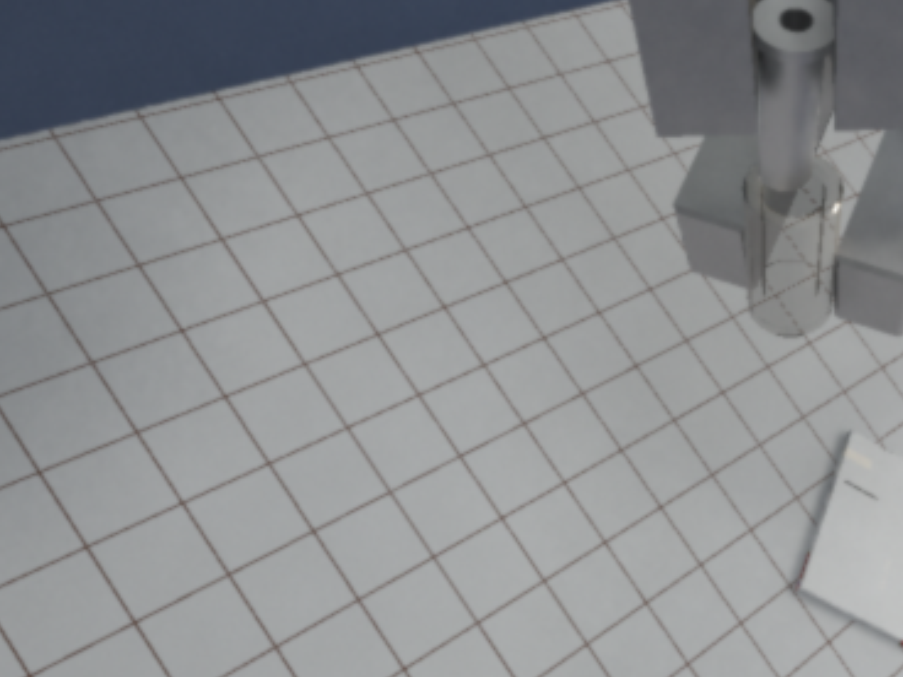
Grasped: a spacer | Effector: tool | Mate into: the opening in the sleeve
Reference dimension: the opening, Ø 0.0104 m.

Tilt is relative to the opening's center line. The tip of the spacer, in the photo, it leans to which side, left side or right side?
left
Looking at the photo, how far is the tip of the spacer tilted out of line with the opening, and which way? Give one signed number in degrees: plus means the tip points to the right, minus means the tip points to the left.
-2.4°
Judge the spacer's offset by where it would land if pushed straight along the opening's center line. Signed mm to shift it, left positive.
-1.3 mm
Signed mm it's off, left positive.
1.3 mm
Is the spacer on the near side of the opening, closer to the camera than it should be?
No
